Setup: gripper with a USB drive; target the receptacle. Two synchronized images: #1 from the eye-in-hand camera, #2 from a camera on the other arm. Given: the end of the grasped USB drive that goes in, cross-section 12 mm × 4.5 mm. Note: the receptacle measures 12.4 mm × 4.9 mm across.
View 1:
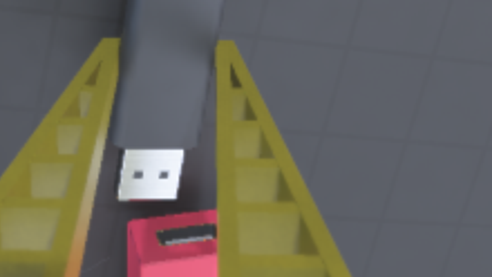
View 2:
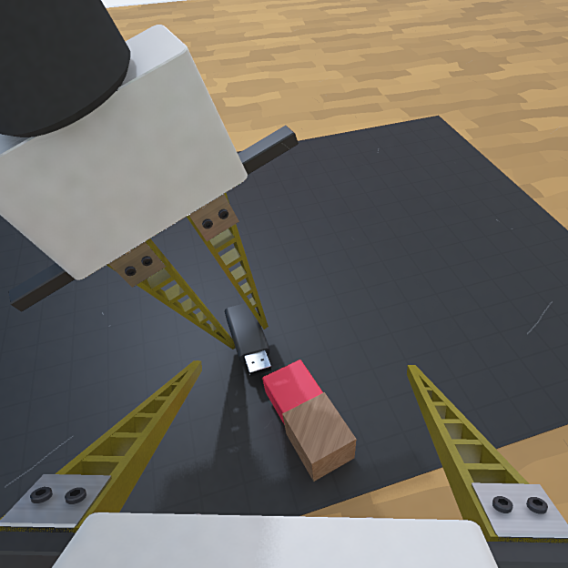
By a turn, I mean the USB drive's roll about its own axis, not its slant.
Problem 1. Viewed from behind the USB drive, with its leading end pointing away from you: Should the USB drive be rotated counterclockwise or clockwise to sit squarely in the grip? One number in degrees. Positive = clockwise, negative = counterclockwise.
17
